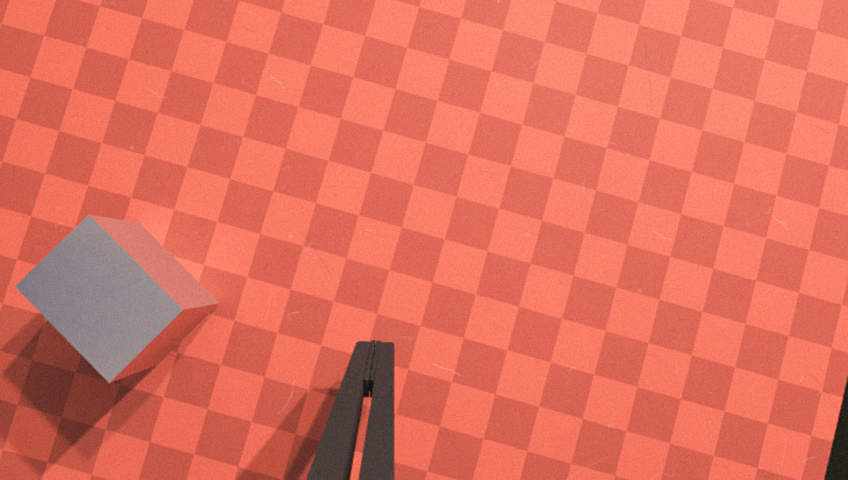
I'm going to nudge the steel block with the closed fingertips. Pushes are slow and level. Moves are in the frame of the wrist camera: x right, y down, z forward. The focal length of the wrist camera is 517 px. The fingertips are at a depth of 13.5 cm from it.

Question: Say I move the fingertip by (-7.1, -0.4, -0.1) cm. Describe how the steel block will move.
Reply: It slides, and turns clockwise by about 40° (seen from above).
